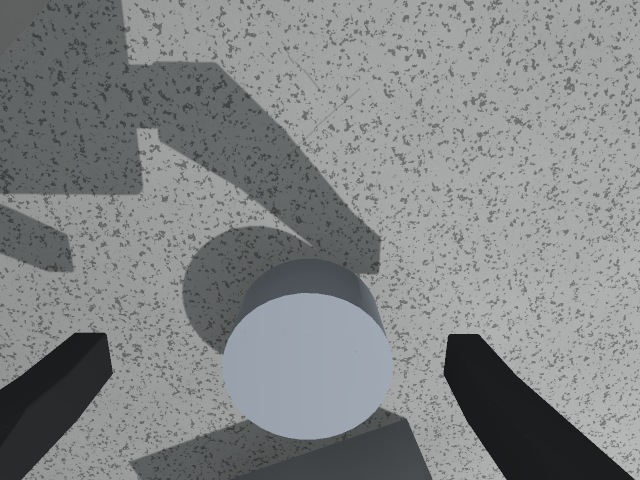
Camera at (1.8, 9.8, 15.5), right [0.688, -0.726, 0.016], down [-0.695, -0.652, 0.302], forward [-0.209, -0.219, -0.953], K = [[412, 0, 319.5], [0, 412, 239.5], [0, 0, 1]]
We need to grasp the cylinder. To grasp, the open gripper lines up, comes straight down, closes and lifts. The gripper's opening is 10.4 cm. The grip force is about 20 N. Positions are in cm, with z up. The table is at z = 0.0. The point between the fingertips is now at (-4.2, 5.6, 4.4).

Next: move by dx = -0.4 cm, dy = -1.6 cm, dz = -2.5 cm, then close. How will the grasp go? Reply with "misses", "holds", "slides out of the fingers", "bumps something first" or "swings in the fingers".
holds

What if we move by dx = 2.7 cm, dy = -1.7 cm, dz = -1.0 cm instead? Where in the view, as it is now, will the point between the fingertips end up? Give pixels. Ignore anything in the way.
(375, 316)

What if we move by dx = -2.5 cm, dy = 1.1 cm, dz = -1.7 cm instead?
(213, 353)

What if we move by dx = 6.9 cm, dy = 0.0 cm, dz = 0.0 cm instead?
(445, 195)

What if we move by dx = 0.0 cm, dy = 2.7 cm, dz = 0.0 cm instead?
(210, 300)

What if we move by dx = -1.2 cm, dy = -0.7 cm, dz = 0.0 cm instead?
(269, 391)

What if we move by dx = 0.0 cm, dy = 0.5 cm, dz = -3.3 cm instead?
(276, 298)
